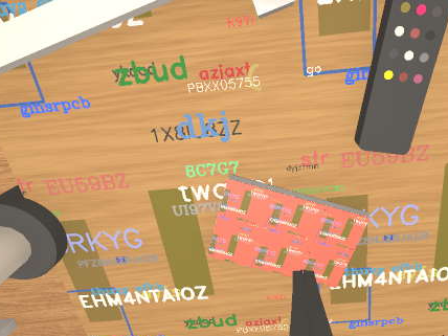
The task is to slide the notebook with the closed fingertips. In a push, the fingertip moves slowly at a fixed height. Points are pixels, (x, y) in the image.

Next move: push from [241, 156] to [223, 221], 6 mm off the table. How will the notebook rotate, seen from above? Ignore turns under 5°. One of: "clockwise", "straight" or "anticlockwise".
anticlockwise
